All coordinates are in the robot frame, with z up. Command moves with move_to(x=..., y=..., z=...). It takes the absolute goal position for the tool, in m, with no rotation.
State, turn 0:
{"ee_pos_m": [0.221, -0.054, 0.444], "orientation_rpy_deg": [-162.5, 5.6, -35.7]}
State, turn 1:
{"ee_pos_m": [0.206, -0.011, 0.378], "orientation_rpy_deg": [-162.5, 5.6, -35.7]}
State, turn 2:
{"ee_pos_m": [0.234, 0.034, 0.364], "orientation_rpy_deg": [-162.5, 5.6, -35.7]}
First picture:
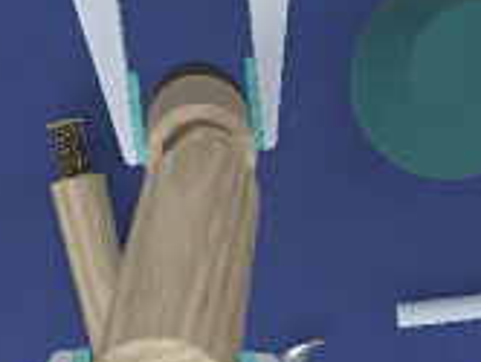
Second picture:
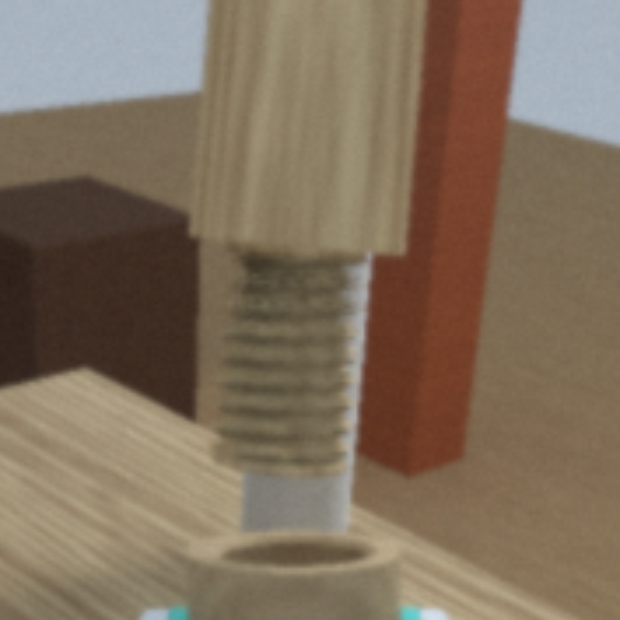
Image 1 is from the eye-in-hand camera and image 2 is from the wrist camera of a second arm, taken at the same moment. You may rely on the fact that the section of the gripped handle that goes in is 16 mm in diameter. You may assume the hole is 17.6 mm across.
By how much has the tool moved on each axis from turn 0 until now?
[0.013, 0.088, -0.080]

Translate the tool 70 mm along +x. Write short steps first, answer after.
Now at [0.234, 0.034, 0.364]
Move by [0.070, 0.000, 0.000]
x: 0.234 + 0.070 = 0.304
y: 0.034 + 0.000 = 0.034
z: 0.364 + 0.000 = 0.364
=> move_to(x=0.304, y=0.034, z=0.364)
